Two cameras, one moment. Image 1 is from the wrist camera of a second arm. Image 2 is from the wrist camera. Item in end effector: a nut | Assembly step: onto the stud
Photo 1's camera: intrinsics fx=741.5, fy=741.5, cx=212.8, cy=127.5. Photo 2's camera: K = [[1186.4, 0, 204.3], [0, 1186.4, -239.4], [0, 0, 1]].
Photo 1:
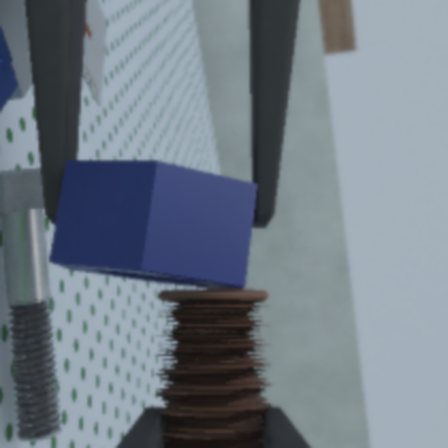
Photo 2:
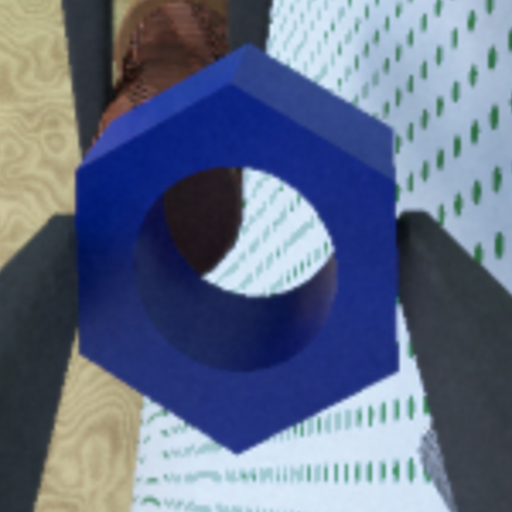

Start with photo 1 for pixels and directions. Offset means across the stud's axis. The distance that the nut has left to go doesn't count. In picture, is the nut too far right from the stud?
No
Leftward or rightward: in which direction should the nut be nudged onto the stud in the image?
Rightward
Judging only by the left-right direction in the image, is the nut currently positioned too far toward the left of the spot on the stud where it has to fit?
Yes
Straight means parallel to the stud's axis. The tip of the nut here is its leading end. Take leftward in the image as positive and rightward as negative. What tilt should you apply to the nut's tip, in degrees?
-7.1°
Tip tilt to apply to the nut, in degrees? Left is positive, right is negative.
-7.1°
